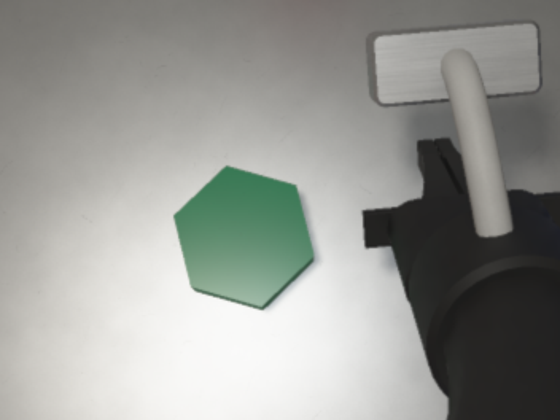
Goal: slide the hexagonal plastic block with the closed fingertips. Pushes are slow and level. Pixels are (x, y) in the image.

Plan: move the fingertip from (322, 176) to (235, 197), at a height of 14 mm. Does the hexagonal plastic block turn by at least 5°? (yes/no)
yes
